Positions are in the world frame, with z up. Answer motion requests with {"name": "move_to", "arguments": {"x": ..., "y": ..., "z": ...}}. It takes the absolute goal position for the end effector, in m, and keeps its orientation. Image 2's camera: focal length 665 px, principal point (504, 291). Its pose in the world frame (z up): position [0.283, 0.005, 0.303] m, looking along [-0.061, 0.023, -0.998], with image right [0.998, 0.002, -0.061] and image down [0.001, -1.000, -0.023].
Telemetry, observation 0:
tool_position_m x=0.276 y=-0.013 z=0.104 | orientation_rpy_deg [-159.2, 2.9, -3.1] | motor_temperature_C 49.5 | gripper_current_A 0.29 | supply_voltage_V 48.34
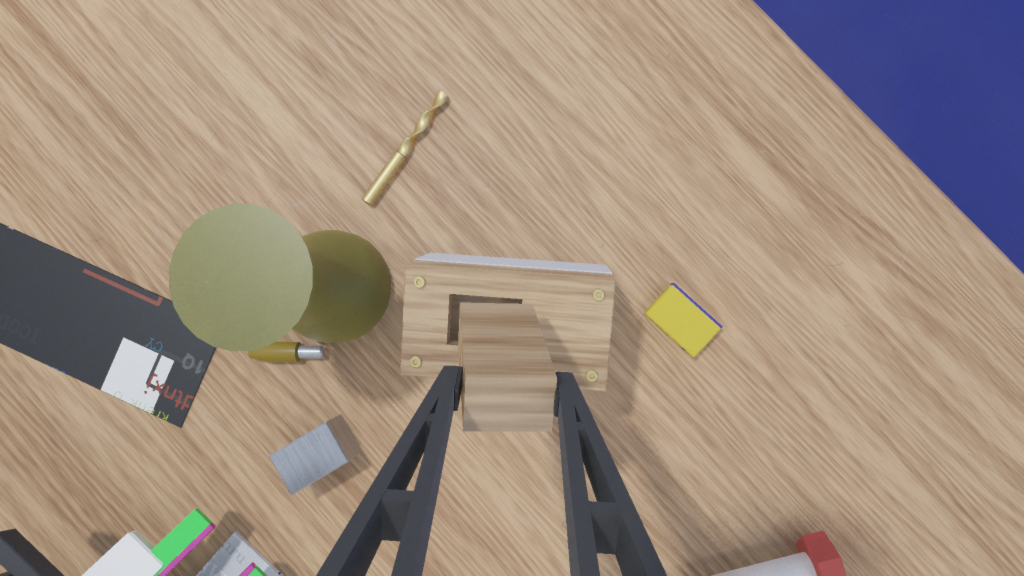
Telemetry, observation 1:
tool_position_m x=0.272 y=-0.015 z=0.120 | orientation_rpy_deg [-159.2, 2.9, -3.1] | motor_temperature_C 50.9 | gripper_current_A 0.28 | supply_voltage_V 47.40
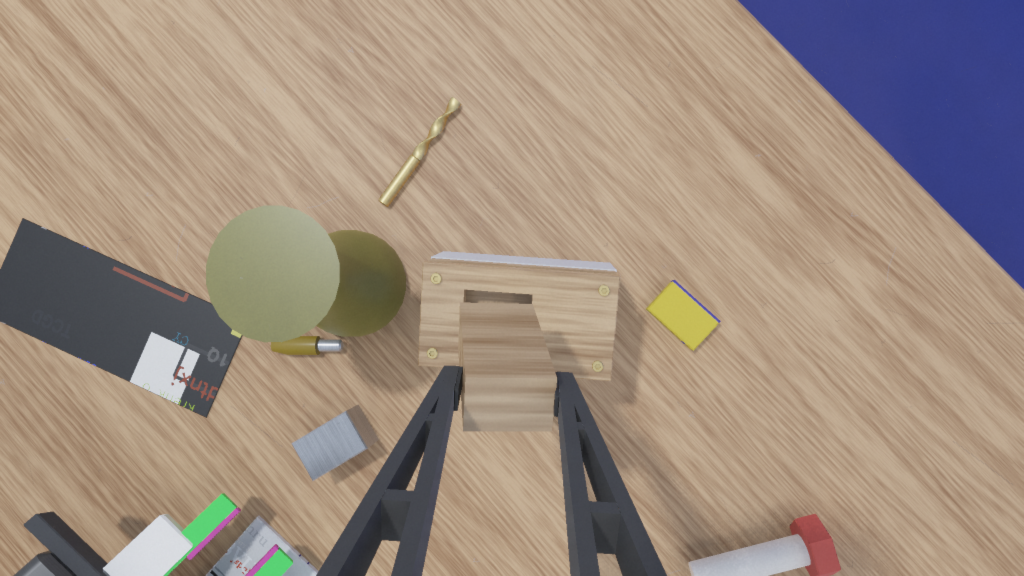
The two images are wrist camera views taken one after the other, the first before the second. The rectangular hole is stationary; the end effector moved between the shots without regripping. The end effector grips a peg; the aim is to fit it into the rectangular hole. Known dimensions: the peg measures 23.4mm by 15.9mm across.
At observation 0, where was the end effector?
x=0.276 y=-0.013 z=0.104

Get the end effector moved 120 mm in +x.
{"name": "move_to", "arguments": {"x": 0.392, "y": -0.015, "z": 0.120}}

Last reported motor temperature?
50.9 C
